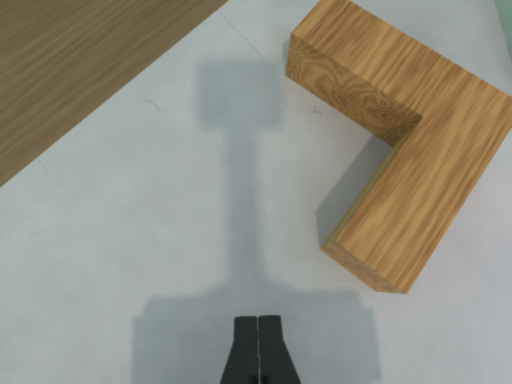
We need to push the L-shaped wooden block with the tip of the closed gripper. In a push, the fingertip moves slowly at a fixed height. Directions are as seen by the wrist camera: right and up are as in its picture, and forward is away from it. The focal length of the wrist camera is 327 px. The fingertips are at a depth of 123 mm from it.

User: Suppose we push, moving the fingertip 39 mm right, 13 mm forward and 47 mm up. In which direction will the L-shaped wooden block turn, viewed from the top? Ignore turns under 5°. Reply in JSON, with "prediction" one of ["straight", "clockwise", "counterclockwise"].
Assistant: {"prediction": "straight"}

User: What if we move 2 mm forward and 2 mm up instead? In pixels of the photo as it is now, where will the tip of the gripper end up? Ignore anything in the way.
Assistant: [257, 314]
